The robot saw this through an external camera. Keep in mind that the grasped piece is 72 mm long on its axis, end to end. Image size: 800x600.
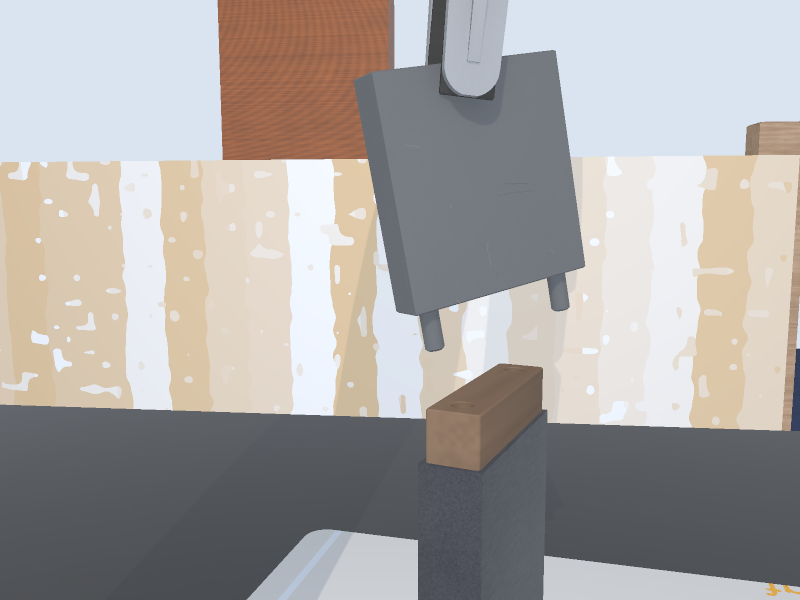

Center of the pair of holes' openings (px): (490, 385)
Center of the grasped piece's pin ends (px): (500, 328)
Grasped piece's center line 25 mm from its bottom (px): (486, 239)
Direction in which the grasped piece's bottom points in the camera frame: [0.18, 0.97, 0.18]
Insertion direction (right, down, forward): [0.00, 0.99, 0.13]
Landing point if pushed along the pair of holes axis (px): (500, 379)

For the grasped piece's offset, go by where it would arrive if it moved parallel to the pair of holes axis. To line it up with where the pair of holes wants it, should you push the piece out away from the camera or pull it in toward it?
Pull in

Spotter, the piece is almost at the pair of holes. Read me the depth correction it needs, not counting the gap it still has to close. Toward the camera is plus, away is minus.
+7.8 mm

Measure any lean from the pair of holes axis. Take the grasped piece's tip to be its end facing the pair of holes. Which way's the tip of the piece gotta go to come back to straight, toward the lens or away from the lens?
Toward

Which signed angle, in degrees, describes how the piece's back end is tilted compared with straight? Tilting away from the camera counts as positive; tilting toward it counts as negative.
-4°

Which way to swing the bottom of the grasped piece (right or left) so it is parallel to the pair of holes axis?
Left

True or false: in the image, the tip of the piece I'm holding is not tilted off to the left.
True

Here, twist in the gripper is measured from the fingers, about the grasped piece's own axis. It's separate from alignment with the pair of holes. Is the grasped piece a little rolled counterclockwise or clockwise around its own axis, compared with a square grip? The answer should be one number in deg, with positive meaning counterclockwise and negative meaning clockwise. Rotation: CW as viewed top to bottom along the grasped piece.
17

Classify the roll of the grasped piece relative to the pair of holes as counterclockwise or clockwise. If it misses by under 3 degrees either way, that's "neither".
Clockwise
